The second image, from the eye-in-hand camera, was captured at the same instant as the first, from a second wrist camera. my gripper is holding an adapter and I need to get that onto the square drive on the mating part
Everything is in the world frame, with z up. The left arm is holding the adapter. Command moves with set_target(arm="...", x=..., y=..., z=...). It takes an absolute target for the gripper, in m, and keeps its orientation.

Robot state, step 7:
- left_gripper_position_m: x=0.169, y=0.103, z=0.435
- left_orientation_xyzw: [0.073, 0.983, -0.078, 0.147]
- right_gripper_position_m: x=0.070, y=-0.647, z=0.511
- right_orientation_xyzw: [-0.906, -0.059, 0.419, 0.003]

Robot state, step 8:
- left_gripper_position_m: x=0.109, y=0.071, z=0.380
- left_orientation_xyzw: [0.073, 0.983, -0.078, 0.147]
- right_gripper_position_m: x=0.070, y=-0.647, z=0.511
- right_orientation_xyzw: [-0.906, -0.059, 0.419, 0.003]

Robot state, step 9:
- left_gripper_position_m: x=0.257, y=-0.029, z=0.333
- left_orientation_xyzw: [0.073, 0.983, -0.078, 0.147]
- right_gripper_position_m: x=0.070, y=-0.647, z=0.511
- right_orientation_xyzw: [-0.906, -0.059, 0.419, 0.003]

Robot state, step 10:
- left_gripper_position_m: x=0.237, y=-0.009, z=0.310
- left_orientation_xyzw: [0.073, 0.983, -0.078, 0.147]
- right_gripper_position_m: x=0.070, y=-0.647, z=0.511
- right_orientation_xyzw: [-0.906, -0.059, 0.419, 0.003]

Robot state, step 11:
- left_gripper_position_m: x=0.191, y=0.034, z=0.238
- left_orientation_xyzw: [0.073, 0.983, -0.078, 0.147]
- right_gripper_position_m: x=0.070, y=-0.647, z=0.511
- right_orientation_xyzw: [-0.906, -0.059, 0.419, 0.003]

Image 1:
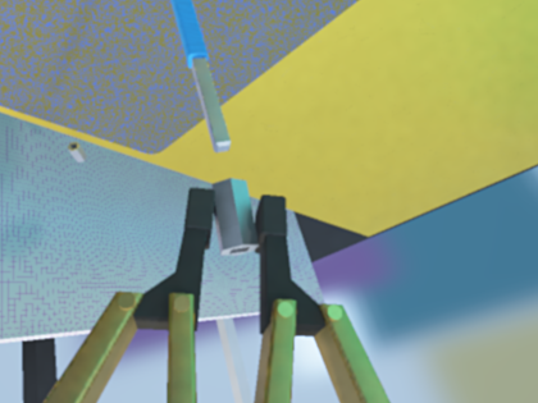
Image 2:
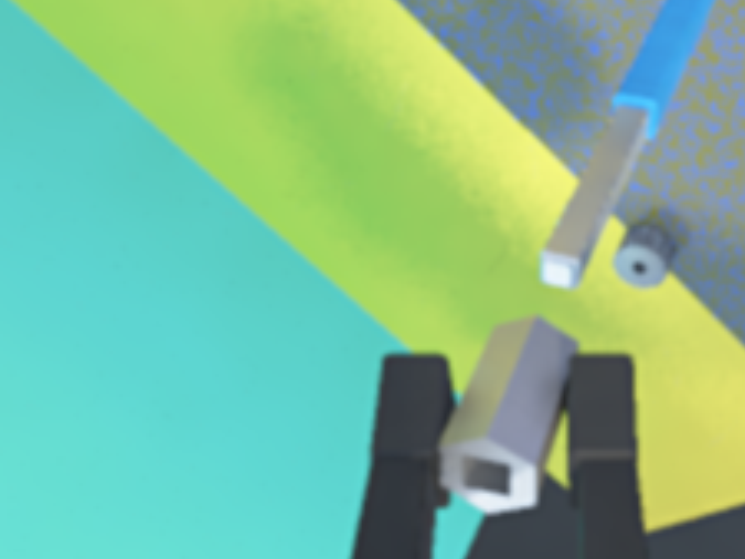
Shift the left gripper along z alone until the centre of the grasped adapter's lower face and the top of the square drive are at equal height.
set_target(arm="left", x=0.191, y=0.034, z=0.221)

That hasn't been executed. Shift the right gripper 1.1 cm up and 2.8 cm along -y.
set_target(arm="right", x=0.070, y=-0.675, z=0.522)
